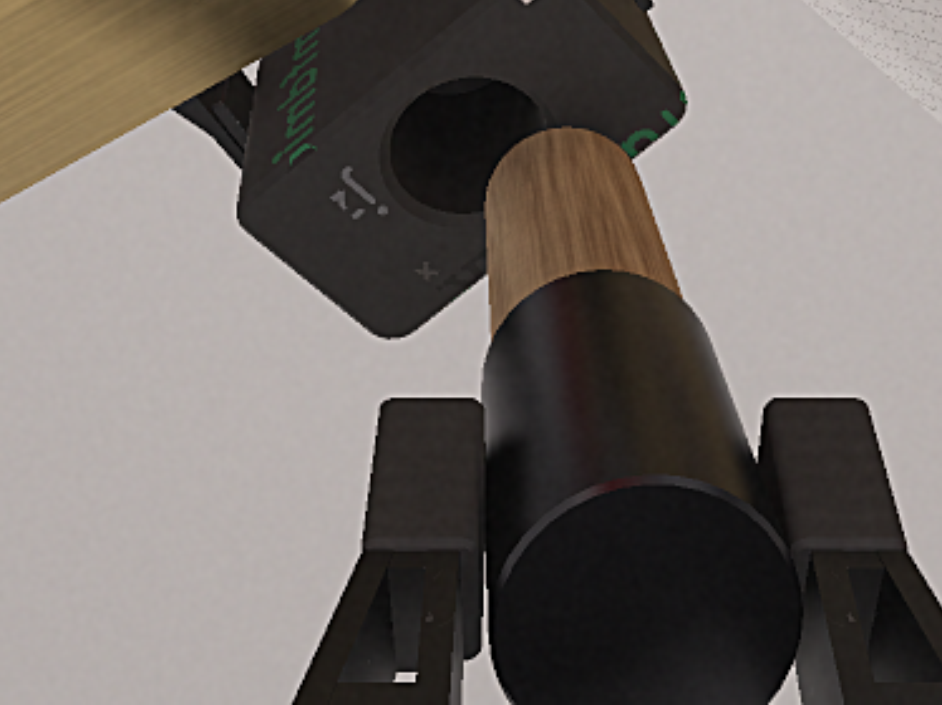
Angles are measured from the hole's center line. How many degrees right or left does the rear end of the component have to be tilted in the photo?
2.2° right.

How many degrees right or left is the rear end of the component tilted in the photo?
2.2° left.

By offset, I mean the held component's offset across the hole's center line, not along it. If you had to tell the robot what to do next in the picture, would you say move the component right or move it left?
I'd say move it left.

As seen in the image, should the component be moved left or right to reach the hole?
Left

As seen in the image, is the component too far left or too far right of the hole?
Too far right

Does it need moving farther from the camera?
No.

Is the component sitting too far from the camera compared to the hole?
Yes

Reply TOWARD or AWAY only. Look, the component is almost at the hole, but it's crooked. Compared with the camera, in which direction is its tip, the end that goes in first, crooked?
AWAY

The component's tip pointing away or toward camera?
away
